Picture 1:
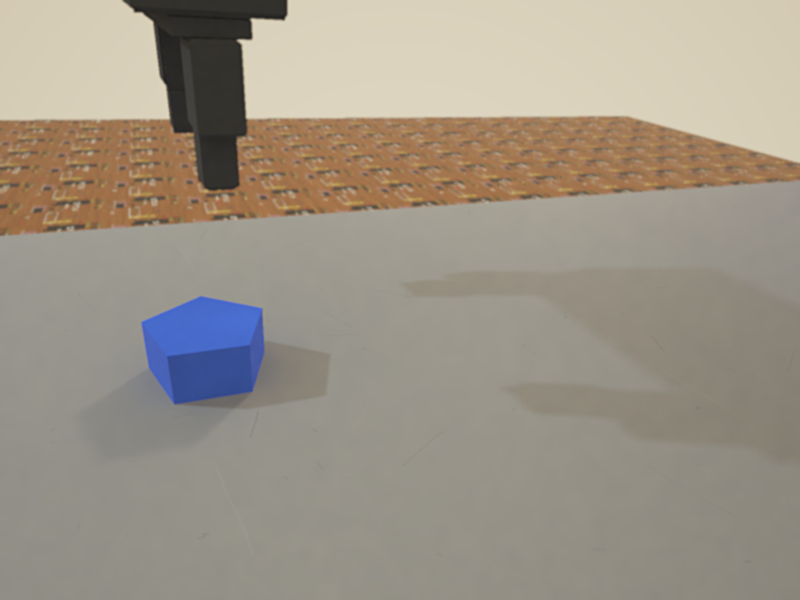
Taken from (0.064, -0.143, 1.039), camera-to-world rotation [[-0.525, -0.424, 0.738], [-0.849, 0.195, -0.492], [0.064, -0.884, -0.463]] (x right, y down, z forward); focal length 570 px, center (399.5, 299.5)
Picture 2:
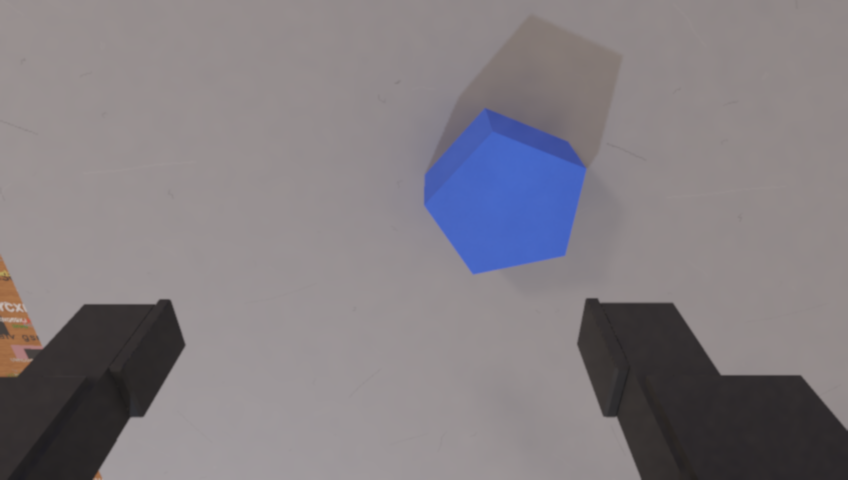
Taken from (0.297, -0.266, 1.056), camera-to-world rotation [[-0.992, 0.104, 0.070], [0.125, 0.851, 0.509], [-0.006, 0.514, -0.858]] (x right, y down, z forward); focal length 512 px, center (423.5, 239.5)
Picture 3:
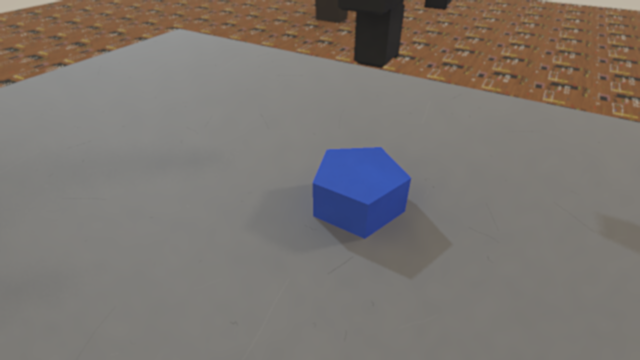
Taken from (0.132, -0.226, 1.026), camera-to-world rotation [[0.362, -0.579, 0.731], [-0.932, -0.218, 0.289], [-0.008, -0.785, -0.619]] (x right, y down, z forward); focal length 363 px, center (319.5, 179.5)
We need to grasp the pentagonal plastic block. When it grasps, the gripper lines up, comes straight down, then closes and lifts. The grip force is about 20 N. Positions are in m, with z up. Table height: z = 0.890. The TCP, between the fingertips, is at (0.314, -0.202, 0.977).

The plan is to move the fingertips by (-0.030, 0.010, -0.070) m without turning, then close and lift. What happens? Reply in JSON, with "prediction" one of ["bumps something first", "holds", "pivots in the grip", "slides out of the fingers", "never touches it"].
{"prediction": "holds"}

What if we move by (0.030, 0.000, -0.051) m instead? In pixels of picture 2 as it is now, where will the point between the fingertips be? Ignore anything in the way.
(290, 216)

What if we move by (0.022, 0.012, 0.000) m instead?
(287, 373)

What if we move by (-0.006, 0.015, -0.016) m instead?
(420, 322)
